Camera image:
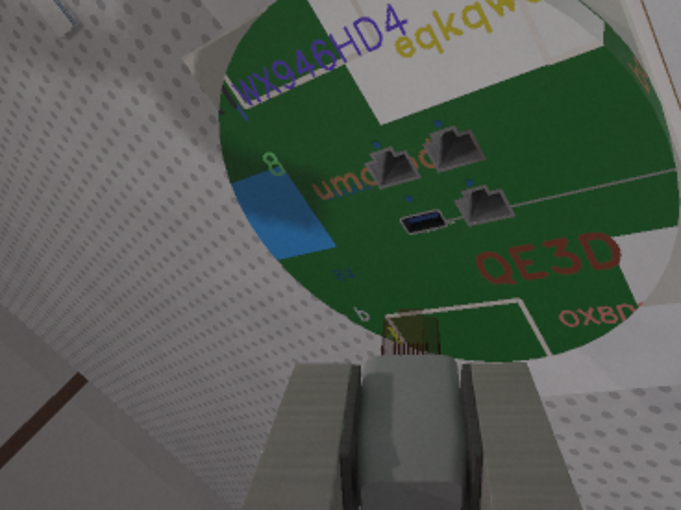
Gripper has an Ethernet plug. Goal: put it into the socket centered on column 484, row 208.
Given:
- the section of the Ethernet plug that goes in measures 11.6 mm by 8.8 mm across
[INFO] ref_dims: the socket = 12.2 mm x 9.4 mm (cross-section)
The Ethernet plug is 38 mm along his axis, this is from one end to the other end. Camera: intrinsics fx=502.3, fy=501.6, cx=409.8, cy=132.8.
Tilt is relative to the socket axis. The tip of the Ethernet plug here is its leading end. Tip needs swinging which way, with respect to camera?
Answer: Toward the camera.
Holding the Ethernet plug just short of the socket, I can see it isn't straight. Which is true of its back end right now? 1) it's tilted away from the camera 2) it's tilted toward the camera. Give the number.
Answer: 2
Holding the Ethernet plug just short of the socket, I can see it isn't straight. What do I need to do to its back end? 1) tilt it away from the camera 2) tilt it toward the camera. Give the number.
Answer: 1
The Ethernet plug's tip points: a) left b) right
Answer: a
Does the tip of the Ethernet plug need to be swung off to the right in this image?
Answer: Yes.
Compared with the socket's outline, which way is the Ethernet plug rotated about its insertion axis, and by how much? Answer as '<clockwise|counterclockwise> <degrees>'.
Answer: clockwise 28
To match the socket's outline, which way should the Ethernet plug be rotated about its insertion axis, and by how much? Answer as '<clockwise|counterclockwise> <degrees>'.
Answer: counterclockwise 28
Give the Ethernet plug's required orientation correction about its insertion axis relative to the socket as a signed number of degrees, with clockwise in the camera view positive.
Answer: -28°
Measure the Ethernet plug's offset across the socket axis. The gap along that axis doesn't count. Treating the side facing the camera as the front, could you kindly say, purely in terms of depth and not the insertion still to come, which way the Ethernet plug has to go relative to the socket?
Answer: Toward the front
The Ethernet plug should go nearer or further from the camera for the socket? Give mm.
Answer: Nearer, 8.9 mm.
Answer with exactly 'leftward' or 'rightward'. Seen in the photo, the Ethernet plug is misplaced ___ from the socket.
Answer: leftward
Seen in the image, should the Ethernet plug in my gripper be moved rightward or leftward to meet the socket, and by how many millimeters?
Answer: Rightward, 6.1 mm
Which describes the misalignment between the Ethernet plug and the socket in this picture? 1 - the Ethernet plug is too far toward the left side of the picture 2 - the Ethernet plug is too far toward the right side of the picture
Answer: 1
